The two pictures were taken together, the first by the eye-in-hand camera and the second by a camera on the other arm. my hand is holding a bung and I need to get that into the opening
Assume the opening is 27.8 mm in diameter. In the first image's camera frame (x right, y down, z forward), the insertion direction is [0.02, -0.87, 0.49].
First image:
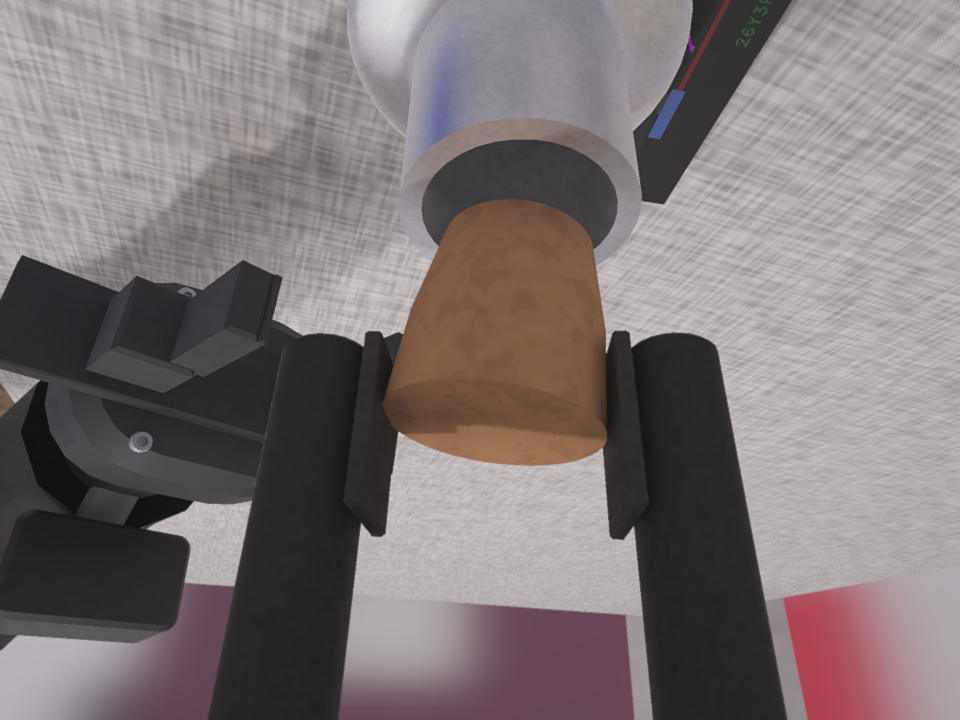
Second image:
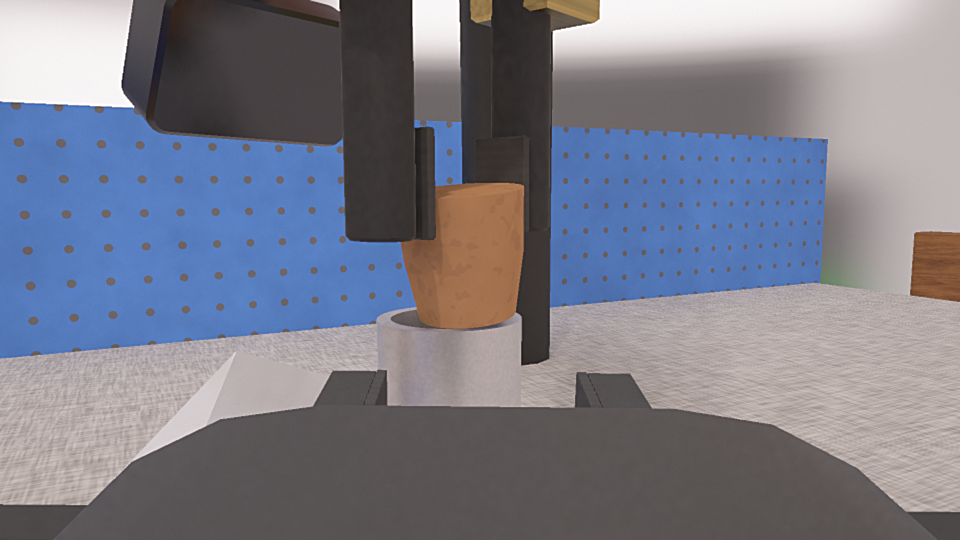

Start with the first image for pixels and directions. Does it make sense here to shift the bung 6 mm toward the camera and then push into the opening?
No. Swing the bung's back end 7° right, pivoting on its leading end. Then make that move, and push it straight in.
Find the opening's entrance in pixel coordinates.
(518, 216)
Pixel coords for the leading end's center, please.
(518, 250)
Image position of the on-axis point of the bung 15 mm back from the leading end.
(505, 337)
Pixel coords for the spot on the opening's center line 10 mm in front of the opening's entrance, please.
(519, 272)
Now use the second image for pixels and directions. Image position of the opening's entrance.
(449, 317)
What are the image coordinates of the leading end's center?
(467, 313)
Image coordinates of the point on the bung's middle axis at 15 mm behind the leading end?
(463, 250)
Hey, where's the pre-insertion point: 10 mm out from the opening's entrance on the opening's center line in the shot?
(449, 275)
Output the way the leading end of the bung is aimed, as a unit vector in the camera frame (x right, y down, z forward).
[0.06, 0.97, 0.22]
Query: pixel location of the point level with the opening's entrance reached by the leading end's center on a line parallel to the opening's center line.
(467, 320)
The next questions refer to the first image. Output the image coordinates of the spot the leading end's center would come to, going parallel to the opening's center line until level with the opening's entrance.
(518, 242)
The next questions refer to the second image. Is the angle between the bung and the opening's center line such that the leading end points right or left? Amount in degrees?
4° right
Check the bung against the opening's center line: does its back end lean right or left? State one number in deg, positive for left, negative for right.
4
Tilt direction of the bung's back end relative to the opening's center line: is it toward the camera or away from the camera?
Toward
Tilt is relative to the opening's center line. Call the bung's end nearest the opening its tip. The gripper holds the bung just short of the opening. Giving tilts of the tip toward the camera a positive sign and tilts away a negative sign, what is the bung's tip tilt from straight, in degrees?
-6°
